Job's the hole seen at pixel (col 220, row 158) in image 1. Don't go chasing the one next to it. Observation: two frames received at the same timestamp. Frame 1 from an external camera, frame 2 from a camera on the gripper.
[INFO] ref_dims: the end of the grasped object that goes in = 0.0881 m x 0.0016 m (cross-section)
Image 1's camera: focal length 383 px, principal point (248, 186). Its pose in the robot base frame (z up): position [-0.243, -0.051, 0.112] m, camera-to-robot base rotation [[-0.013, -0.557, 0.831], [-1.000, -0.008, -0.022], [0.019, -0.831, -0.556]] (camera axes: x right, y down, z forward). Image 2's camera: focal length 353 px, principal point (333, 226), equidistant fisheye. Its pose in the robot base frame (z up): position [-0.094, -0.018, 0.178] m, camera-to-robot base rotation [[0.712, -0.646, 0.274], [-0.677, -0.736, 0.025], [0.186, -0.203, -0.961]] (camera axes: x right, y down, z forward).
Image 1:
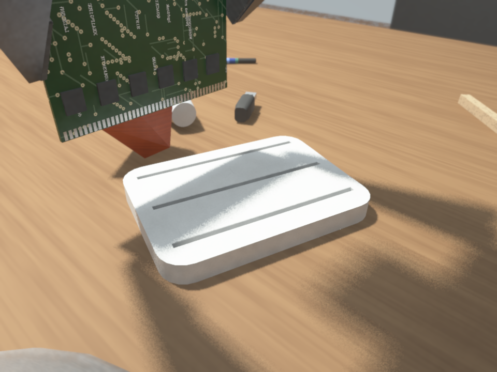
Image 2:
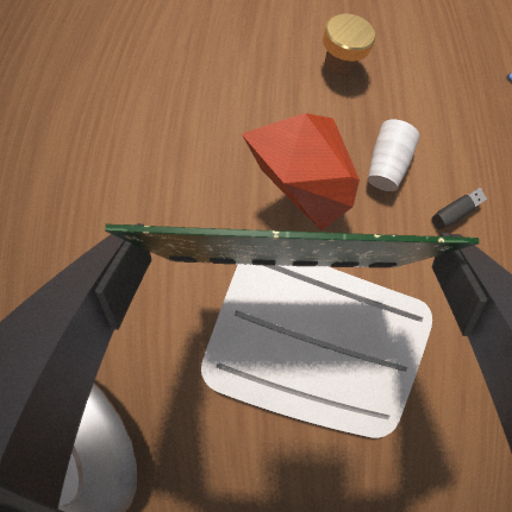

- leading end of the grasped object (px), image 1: (156, 110)
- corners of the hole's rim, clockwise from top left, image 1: (138, 176), (287, 141), (290, 143), (140, 178)
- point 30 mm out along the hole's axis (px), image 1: (219, 105)
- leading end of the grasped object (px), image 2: (285, 263)
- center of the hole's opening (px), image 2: (342, 292)
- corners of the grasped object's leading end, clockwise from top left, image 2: (177, 257), (389, 263), (389, 267), (177, 261)
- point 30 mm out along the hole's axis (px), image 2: (358, 290)
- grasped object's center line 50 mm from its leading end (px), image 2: (295, 243)
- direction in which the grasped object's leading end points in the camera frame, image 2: [-0.19, 0.20, 0.96]
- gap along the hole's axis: 32.8 mm
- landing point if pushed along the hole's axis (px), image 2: (281, 270)
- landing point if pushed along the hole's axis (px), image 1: (164, 172)
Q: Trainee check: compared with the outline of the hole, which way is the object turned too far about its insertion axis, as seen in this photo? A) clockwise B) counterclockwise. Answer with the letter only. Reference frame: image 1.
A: B
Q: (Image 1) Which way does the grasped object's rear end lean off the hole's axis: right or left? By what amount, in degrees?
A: 0°
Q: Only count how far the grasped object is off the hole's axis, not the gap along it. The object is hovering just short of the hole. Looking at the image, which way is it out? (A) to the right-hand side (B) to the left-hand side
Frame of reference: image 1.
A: B
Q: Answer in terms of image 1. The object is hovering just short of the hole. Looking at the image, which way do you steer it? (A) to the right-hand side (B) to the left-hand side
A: A
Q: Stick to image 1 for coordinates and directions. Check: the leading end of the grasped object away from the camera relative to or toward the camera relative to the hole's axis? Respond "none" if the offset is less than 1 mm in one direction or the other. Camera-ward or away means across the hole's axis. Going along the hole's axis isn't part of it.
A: toward
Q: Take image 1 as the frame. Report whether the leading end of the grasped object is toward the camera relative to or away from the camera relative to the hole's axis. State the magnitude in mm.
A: toward, 10.5 mm
